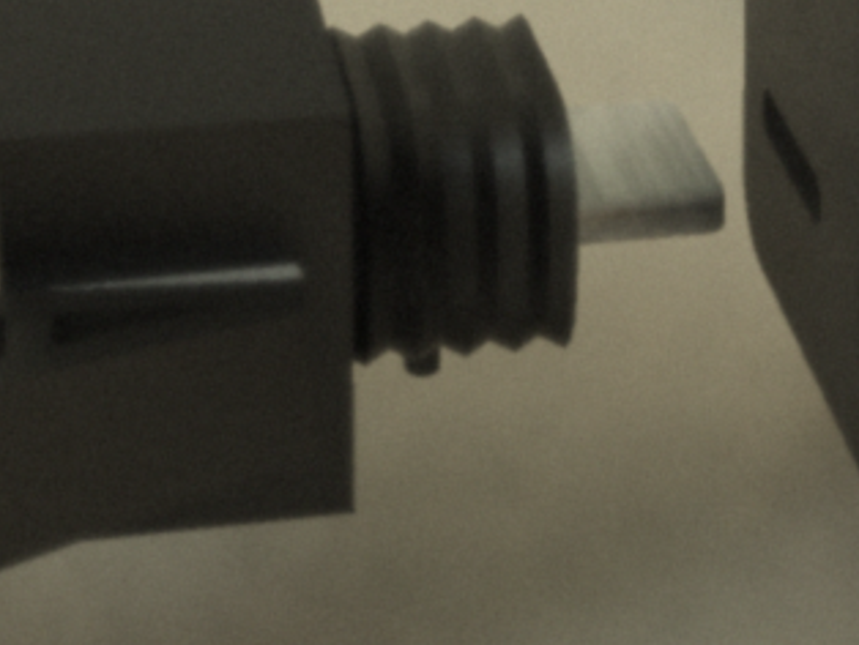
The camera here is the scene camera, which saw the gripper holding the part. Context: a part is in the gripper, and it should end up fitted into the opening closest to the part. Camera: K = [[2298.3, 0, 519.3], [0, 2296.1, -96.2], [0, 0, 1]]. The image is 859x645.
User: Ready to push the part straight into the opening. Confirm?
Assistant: Not yet. Tilt the part's rear end 3° farther from the camera, pivoting on its tip. Then guide it straight in.
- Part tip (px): (696, 163)
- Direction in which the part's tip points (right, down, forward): [0.98, -0.05, 0.19]
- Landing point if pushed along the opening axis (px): (790, 154)
